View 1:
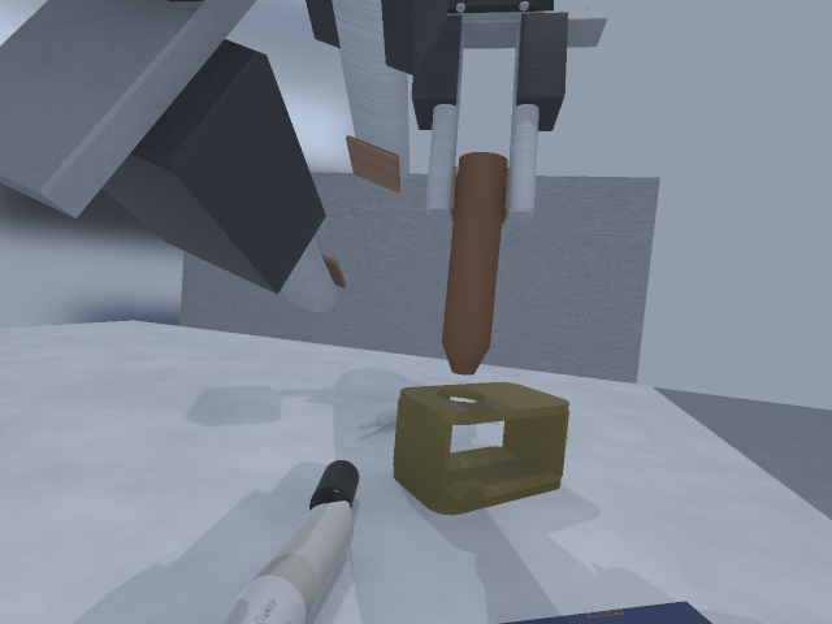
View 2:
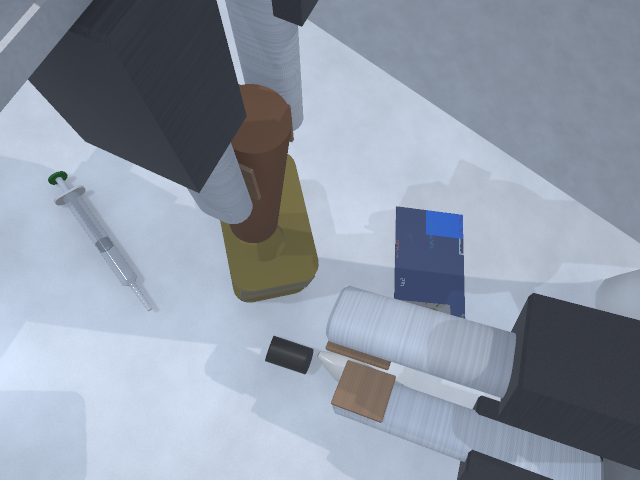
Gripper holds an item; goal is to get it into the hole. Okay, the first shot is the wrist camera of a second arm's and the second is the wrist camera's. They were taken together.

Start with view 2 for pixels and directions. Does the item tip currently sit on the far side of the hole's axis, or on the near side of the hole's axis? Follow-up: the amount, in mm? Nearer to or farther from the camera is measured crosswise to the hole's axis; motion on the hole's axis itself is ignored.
2 mm to the far side
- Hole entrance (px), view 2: [263, 239]
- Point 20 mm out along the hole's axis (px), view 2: [264, 230]
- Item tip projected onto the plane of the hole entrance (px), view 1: [461, 392]
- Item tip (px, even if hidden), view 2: [253, 229]
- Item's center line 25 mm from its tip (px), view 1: [467, 327]
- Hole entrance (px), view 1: [460, 395]
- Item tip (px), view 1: [463, 373]

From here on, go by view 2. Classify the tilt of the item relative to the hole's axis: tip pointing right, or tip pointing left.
Right

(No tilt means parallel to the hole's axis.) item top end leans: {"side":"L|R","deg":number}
{"side":"L","deg":2}
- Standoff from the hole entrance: 11 mm
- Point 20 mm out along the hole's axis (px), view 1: [464, 357]

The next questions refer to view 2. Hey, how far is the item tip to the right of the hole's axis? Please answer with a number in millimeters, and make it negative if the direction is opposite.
-6

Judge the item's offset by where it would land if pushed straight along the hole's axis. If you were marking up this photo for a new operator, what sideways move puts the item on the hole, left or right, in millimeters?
Right, 6 mm
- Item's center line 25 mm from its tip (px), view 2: [253, 214]
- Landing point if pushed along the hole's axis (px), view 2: [253, 234]

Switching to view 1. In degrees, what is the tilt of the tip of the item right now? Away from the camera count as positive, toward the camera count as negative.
-2°

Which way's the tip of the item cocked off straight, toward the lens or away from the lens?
Toward
